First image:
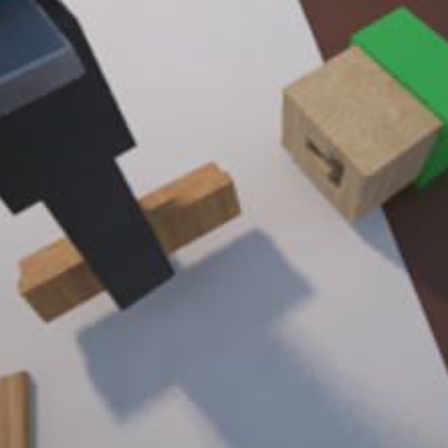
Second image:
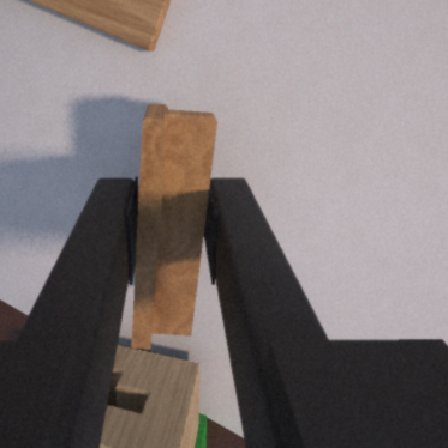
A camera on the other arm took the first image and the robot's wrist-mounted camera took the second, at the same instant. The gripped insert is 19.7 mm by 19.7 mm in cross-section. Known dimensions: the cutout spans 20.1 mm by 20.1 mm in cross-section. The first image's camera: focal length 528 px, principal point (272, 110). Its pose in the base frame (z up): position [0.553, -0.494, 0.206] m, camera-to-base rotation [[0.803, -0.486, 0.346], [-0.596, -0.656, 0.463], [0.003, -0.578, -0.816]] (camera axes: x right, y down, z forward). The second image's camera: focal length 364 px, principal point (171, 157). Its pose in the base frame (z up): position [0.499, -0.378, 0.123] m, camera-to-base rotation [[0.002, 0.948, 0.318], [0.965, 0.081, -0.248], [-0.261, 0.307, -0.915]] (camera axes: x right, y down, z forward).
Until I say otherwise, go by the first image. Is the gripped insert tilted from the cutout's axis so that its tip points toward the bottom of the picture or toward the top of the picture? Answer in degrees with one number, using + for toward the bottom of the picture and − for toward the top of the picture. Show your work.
Tip at (226, 181)
50 mm back along its center line: (102, 247)
If it were straight, that would be at (107, 257)
The difference has a component of 11.2 px toward the top of the picture
At about 2.85 px/mm, that's 11.2 / 2.85 = 3.9 mm
Its back end leans asin(3.9 / 50) = 4° that way, so its tip points toward the bottom of the picture
So: 4
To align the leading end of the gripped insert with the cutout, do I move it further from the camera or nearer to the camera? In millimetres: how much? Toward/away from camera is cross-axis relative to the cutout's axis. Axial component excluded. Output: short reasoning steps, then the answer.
The first image: tip at (226, 181), cutout at (323, 161)
The second image: tip at (162, 328), cutout at (119, 396)
Let g be the gap along the axis, d the offset away from the first image's camera, and s the offset downward in the first image
s ≈ -13.8 mm
In the first image it looks 34.7 mm out along the axis: 0.93 g + 0.37 d + 0.01 s = 34.7
In the second image it looks 16.0 mm across the axis (right is positive): 0.76 d - 0.65 s = 16.0
Solving: g = 33.8 mm, d = 9.2 mm
So: 9.2 mm nearer
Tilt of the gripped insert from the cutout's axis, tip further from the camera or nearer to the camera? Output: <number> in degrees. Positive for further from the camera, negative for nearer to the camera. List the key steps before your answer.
If it were straight, the gripped insert would be seen about 78° from end-on
It's seen about 80° from end-on
Its back end leans 80 - 78 = 2° further from the camera, so its tip points nearer to the camera
So: -2
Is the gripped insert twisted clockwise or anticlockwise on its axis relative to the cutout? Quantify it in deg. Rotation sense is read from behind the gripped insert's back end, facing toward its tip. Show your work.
Across its tip, its midline runs from (216, 167) to (237, 195)
Matched to the cutout, that would run from (215, 163) to (238, 199)
So it's rolled about 15° anticlockwise
So: 15° anticlockwise
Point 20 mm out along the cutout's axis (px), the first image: (281, 189)
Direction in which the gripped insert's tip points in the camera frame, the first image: [0.85, -0.43, 0.31]
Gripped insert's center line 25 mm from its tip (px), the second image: (167, 268)
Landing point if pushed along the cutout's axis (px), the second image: (163, 399)
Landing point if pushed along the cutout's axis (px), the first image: (296, 136)
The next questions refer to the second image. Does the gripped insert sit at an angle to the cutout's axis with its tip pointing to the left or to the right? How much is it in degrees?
4° left
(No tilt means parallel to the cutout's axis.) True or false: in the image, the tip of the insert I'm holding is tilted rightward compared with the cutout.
False
